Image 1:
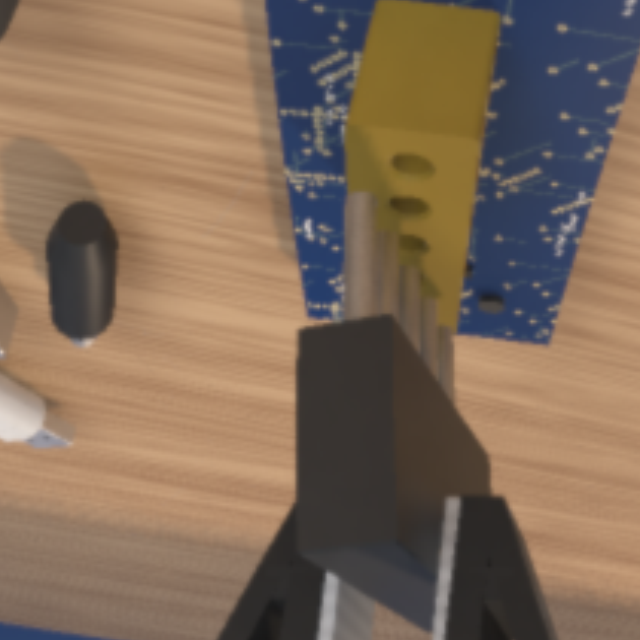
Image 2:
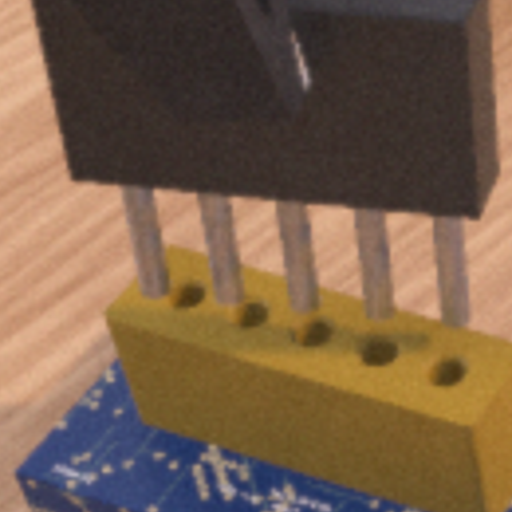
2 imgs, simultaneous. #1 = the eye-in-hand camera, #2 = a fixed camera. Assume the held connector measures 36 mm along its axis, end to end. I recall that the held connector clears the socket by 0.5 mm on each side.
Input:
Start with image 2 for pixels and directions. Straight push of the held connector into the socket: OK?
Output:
Not yet. Swing the held connector's back end 5.4 degrees left and 6.8 degrees towards the camera, pivoting on its leading end. Roll it 16.0 degrees clockwise, as seen from its back end. Then guide it straight in.
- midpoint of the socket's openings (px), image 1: [407, 245]
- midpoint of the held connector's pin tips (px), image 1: [404, 272]
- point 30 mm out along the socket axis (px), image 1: [368, 506]
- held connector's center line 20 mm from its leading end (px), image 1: [407, 445]
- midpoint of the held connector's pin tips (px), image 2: [305, 304]
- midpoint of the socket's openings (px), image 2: [312, 331]
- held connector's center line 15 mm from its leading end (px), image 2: [287, 178]
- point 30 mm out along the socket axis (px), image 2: [251, 95]
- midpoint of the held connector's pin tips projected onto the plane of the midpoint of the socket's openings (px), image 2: [311, 329]
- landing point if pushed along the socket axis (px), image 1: [409, 244]
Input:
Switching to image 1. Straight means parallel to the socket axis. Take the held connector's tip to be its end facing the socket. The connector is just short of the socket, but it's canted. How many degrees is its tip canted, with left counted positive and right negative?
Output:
+8.6°
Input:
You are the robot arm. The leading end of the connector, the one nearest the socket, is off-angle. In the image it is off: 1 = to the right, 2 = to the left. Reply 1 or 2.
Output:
2
